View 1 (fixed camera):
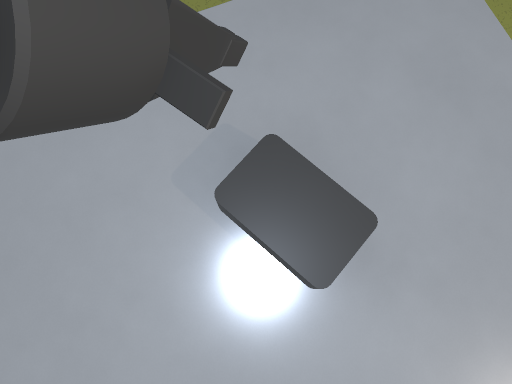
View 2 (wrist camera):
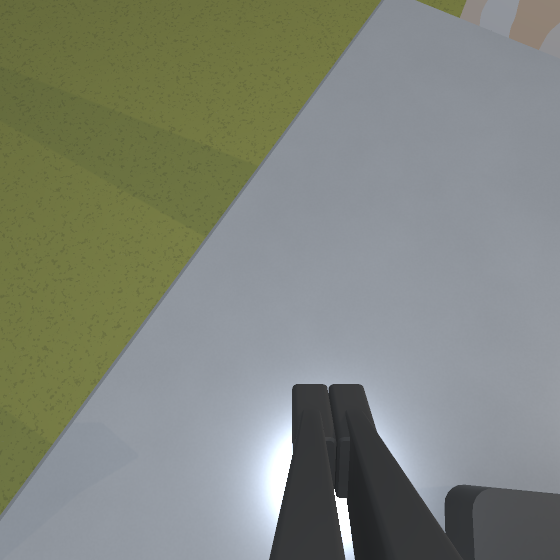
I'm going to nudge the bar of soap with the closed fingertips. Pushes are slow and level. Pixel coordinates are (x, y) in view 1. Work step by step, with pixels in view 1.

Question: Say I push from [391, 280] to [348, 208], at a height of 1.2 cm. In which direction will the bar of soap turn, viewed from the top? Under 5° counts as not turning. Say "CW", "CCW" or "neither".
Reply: Center of mass: [293, 211]
Looking along the push, its line passes 2.9 cm right of the center of mass.
Pushing on the right turns it counterclockwise.
Answer: CCW
